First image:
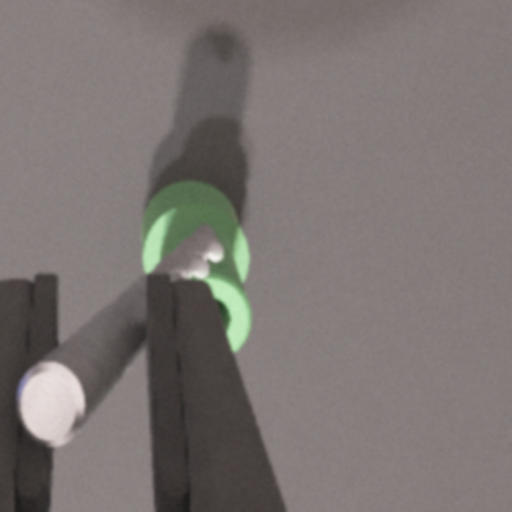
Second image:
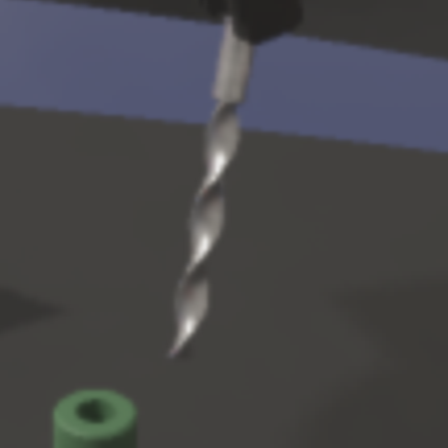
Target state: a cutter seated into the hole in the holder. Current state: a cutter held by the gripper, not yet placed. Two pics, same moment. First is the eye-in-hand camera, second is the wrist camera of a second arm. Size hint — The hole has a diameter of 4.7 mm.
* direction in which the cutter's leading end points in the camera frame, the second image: [-0.19, 0.94, 0.28]
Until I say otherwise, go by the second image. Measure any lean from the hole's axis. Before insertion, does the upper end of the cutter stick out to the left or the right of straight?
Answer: right
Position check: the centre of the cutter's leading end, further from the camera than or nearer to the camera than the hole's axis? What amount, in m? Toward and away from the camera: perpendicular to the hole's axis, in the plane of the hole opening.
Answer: 0.0045 m further
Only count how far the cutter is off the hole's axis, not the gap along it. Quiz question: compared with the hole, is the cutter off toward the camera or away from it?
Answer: Away from it
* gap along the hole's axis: 0.0047 m
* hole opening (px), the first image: (209, 318)
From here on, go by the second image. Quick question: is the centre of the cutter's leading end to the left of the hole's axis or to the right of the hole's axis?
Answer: right
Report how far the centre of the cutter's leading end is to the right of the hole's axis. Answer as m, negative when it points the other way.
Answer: 0.0092
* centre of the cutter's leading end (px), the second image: (181, 357)
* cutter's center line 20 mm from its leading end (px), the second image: (212, 182)
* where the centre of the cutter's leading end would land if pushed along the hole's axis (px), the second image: (179, 391)
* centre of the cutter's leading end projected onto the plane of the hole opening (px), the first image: (205, 222)
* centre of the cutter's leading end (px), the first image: (210, 242)
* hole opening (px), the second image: (96, 411)
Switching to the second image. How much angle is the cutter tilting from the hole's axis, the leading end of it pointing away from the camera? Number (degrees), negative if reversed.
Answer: -21
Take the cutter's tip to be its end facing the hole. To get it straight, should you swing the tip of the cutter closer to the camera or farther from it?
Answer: farther
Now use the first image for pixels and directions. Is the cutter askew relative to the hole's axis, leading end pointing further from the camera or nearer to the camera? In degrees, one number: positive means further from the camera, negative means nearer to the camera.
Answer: 18
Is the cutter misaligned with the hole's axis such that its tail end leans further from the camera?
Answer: no
